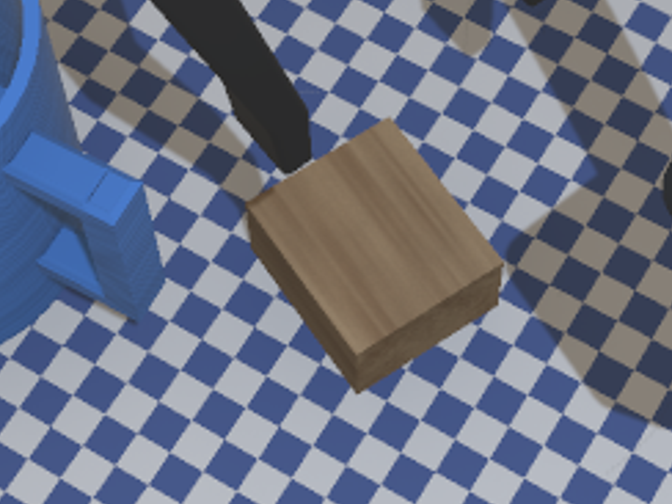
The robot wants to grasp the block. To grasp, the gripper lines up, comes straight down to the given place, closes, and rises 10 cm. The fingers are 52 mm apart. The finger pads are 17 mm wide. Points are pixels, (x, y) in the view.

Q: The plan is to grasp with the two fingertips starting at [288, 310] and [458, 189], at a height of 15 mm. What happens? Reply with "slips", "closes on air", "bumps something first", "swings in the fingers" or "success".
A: success
